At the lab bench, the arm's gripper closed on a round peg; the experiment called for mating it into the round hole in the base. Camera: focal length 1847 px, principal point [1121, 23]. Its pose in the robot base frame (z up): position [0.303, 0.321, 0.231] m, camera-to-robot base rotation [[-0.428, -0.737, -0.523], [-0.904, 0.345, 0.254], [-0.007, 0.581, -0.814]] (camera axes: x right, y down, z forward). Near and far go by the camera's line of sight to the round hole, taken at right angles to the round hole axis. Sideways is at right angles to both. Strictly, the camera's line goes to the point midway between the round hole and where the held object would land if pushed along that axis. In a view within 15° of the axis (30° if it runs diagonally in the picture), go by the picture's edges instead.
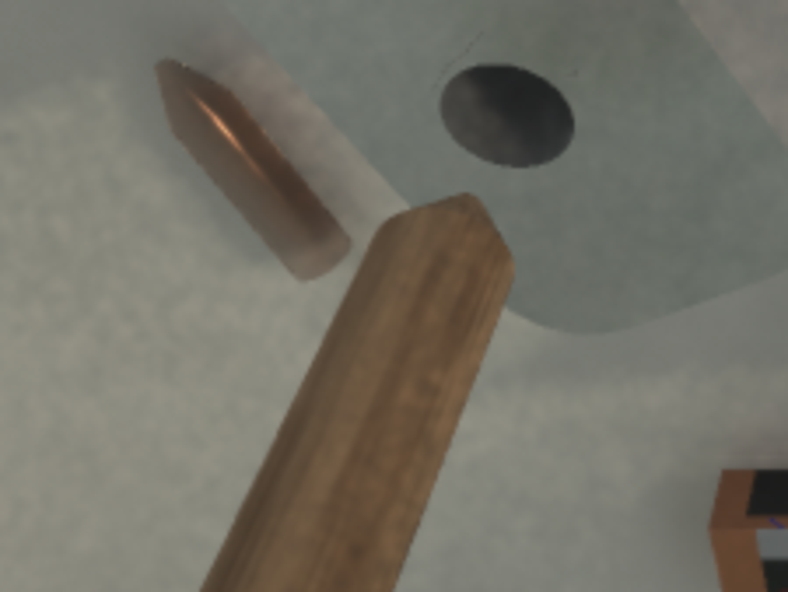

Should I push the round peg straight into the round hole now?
Yes. It's lined up and straight, so push it straight in.
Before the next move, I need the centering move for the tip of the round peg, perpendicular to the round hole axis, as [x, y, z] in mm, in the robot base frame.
[0.0, 0.0, 0.0]
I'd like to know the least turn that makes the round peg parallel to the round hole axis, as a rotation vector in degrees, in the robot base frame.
[-1, 0, 0]
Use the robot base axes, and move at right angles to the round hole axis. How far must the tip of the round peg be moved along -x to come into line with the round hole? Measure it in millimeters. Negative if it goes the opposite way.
0.0
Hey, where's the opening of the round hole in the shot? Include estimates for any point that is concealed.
[507, 116]
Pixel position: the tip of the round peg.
[467, 205]
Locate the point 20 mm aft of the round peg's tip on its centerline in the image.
[395, 371]
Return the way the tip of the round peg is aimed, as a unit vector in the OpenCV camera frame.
[0.00, -0.58, 0.82]
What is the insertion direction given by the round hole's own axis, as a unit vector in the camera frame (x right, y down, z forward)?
[0.01, -0.58, 0.81]
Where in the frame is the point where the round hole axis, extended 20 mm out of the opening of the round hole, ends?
[442, 263]
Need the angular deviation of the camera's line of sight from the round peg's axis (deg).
44
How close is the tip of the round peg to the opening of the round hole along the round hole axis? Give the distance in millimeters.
12.6 mm
